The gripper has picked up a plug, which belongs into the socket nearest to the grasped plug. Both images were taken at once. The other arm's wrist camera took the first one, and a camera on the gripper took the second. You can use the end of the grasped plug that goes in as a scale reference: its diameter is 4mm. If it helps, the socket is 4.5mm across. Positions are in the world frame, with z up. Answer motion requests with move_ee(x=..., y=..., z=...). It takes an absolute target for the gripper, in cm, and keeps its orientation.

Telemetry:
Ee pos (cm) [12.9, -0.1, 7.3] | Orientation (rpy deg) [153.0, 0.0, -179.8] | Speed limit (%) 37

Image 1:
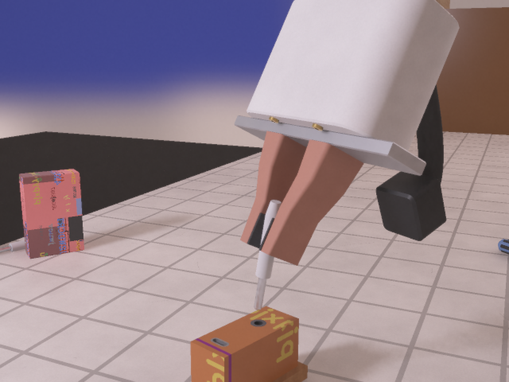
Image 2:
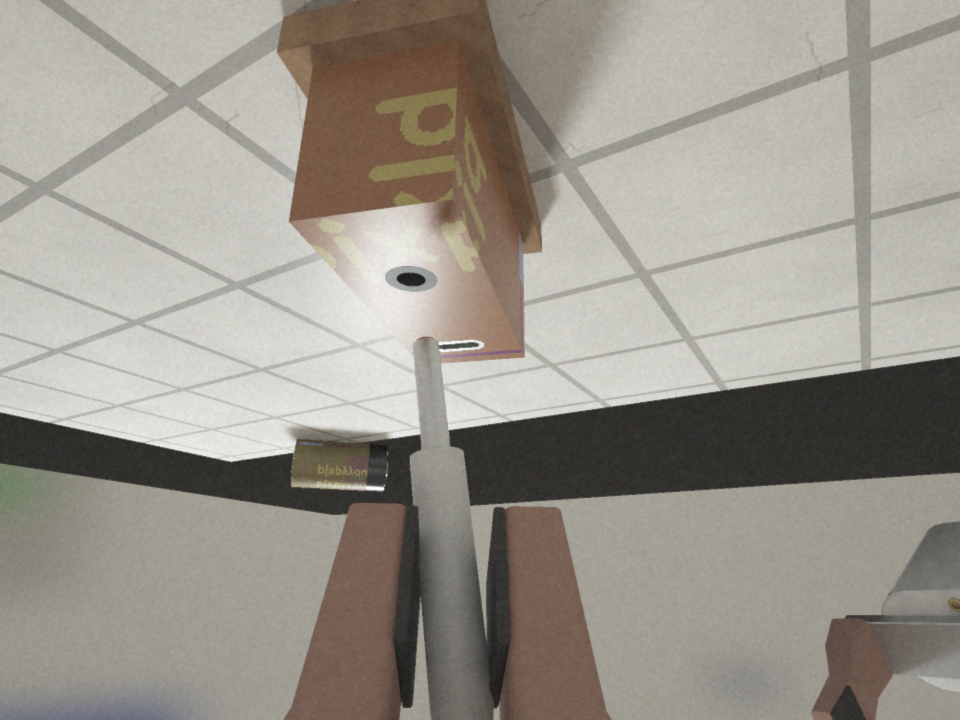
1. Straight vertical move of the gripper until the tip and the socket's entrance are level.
move_ee(x=12.9, y=-0.1, z=6.4)
